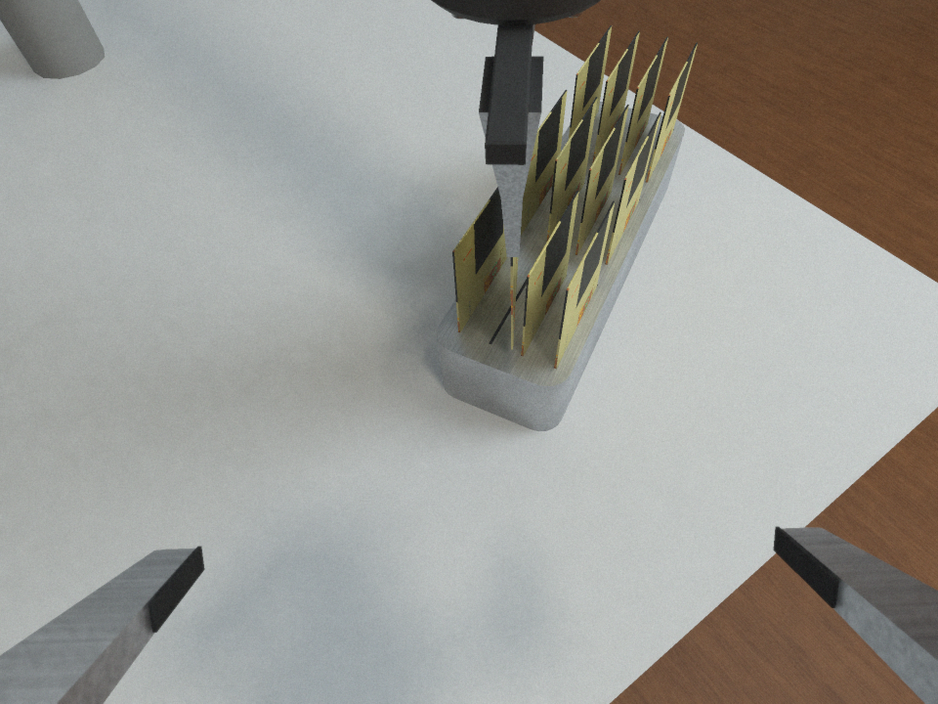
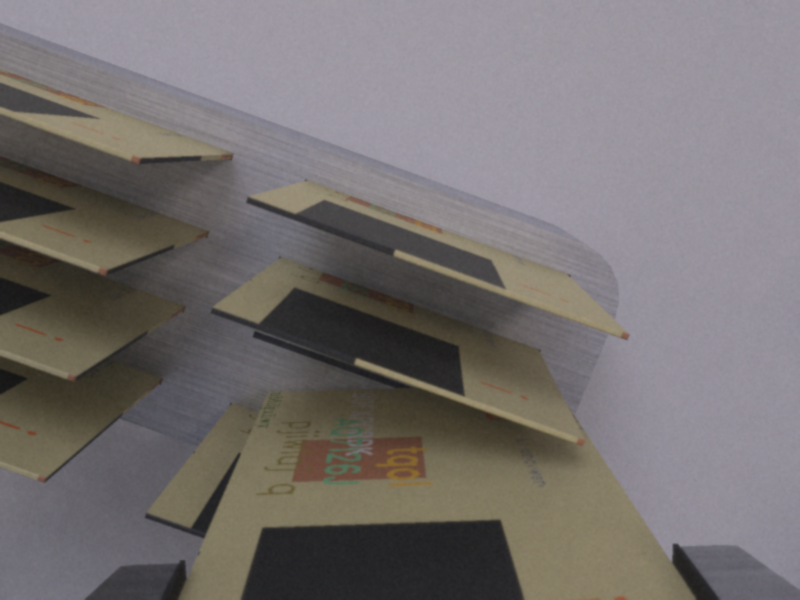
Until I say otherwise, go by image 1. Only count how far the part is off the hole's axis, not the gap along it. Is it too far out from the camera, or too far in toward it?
Too far in toward the camera, 6 mm.
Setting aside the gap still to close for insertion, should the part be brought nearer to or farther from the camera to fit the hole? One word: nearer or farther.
farther
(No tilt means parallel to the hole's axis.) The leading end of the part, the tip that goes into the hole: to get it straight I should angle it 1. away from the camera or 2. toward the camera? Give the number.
2
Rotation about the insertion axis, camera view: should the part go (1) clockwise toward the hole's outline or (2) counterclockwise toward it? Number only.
1
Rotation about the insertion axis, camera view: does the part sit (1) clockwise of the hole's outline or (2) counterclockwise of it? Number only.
2
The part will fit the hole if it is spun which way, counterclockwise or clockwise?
clockwise
